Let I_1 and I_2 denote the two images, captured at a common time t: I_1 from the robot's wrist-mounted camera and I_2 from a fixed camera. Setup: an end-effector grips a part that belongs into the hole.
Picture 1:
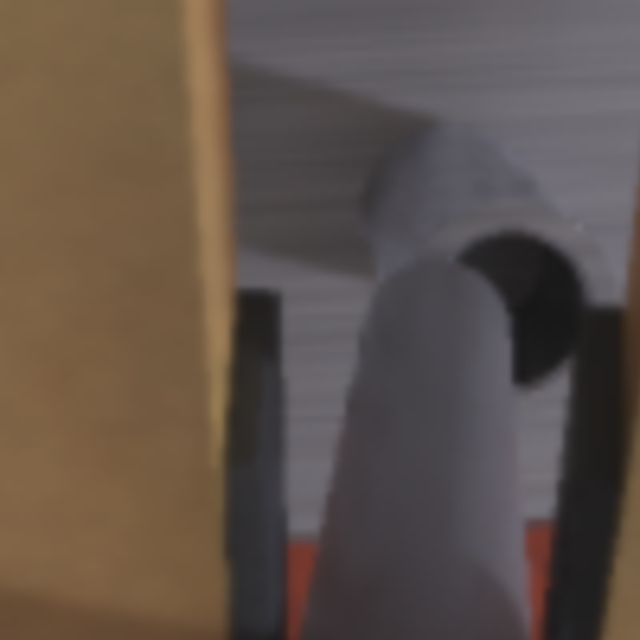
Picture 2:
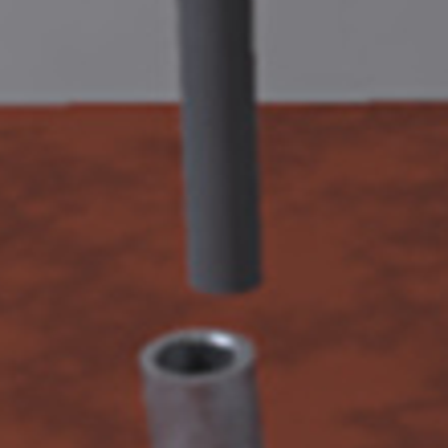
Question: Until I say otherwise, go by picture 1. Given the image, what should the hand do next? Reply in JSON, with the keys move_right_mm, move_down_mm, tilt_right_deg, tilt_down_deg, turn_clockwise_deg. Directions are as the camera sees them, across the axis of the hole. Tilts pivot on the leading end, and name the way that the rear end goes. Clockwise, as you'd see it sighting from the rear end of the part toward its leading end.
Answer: {"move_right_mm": 4.5, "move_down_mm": -0.1, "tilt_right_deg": 5, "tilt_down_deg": 0, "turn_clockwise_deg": 0}
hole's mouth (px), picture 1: (510,311)
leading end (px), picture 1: (436,333)
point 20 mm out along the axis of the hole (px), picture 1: (549,371)
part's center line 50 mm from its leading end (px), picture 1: (422,538)
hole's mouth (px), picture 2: (197,355)
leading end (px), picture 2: (226,280)
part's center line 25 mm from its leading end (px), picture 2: (216,46)
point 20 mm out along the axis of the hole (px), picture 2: (175,177)
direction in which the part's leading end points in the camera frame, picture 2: [-0.06, 0.85, 0.52]
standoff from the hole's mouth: 7.1 mm
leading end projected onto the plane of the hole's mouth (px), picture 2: (233,341)
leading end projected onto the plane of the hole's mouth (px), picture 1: (426,313)
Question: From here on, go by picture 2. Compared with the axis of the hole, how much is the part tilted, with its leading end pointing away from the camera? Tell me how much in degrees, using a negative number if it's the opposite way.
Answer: -2
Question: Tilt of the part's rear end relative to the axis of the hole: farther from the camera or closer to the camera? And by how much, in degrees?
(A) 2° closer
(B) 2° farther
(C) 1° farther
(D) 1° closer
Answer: B
